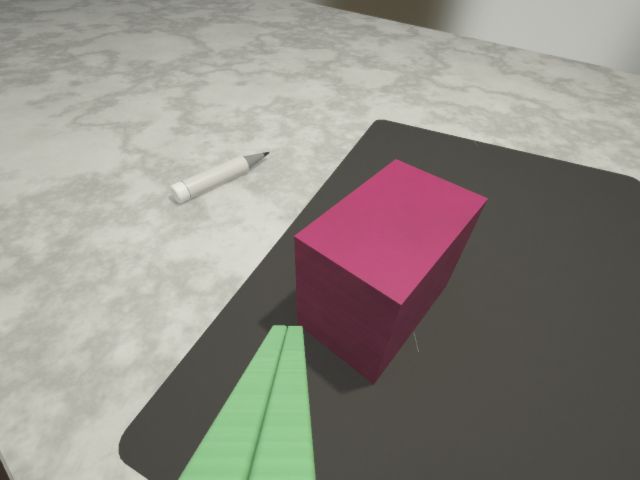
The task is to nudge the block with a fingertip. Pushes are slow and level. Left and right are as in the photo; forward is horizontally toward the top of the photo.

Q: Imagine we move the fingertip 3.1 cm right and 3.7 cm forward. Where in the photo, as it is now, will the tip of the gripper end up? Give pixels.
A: (354, 274)

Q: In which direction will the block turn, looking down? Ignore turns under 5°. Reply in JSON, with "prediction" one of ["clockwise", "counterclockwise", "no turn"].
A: {"prediction": "no turn"}

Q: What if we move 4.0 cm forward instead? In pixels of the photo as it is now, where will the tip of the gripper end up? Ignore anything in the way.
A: (292, 268)

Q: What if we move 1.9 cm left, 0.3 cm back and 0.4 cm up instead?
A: (240, 340)

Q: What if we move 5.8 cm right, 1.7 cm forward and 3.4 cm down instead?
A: (399, 344)

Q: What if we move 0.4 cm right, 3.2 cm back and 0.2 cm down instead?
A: (293, 423)
